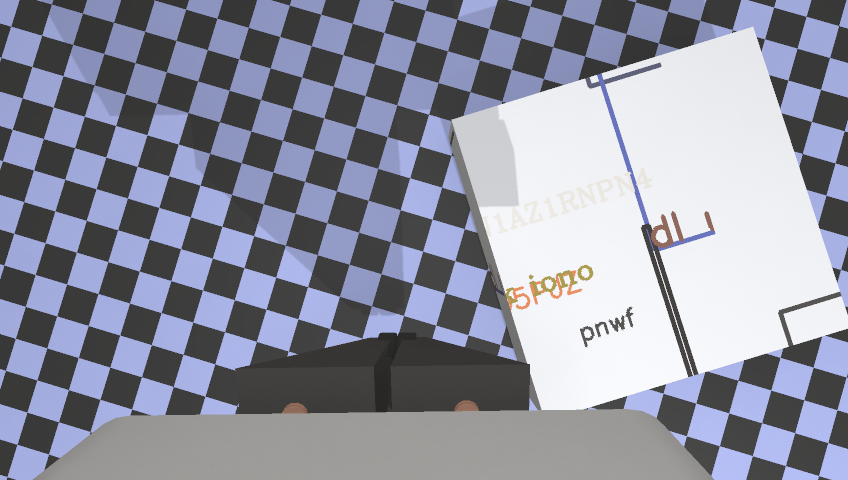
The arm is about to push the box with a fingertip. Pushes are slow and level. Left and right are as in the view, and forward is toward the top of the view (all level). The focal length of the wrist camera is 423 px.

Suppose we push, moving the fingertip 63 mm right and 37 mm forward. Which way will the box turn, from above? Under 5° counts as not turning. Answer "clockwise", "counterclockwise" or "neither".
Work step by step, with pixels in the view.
The push goes from (398, 357) to (600, 240).
In the view, it goes mostly right.
The center of mass is at (632, 224). Projected to the push's height, it's at (637, 223).
The push's line passes through the center of mass.
Pushing right, through the center of mass, slides it with almost no turn.
Answer: neither

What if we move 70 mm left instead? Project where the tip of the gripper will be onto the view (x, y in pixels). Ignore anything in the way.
(176, 356)
